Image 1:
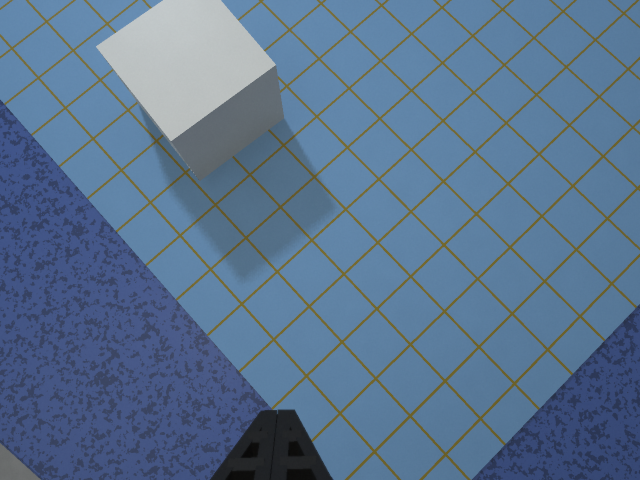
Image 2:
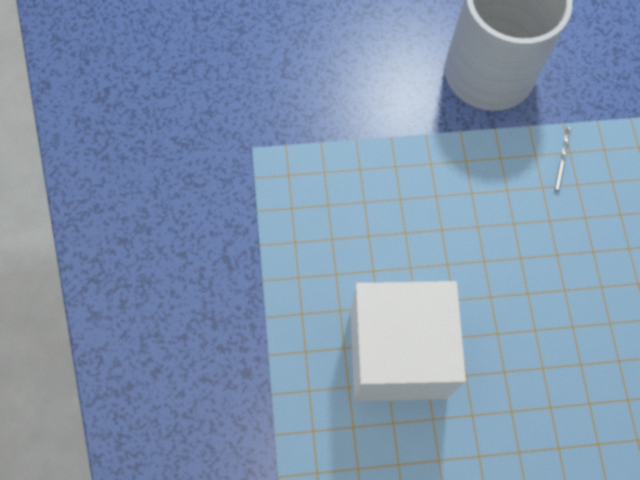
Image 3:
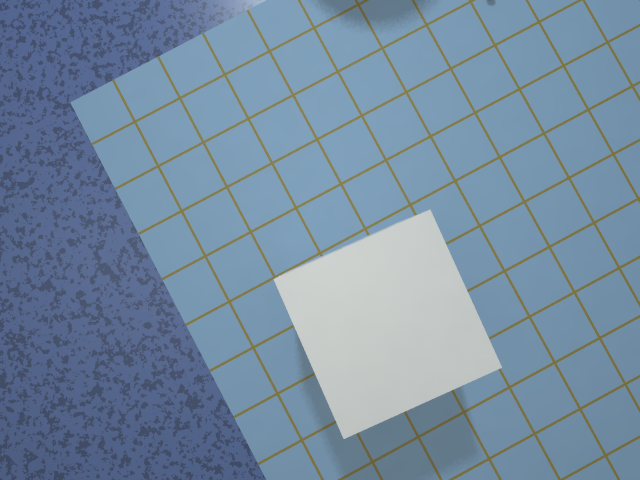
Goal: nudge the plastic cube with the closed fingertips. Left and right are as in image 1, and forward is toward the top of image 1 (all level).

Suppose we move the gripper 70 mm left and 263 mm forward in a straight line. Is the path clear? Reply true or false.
true
